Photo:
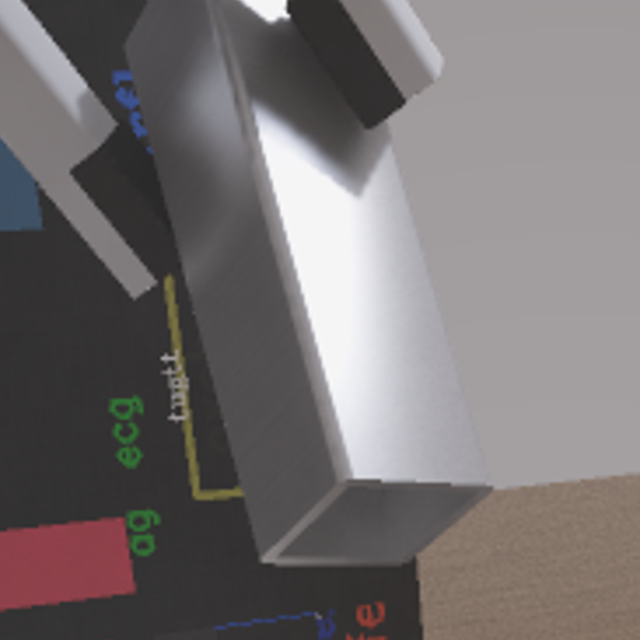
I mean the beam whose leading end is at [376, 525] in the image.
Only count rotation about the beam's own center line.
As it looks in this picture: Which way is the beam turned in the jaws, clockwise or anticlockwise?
anticlockwise
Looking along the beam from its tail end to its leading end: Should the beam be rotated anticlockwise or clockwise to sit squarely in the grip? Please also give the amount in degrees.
anticlockwise, 28°
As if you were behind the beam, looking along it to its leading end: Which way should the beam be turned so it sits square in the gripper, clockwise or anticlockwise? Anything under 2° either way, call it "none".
anticlockwise
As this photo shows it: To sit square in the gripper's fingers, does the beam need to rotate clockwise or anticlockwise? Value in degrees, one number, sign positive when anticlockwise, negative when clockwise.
-28
